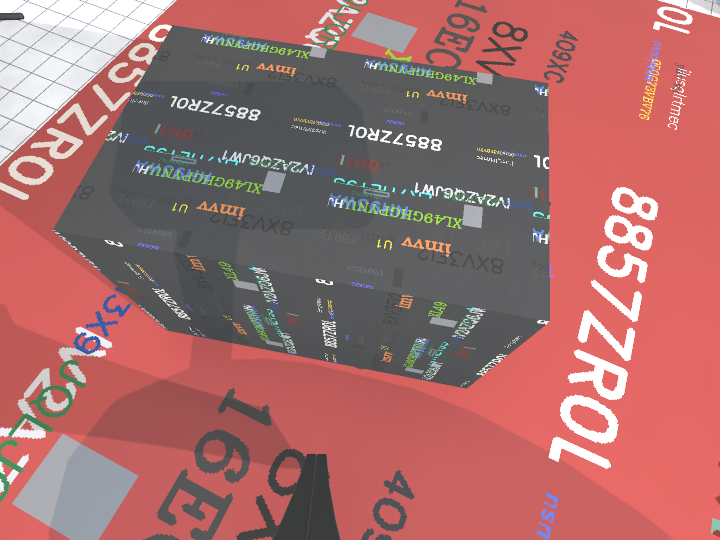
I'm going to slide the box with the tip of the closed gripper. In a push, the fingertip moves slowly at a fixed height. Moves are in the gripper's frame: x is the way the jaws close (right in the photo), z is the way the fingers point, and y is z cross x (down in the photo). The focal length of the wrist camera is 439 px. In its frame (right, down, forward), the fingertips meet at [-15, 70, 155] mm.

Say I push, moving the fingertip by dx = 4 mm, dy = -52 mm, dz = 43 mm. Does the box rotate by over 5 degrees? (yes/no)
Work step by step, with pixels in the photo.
The push goes from [316, 468] to [334, 293].
In the photo, it goes mostly up.
The center of mass is at [332, 223]. Projected to the push's height, it's at [334, 262].
The push's line passes through the center of mass.
Pushing up, through the center of mass, slides it with almost no turn.
Answer: no
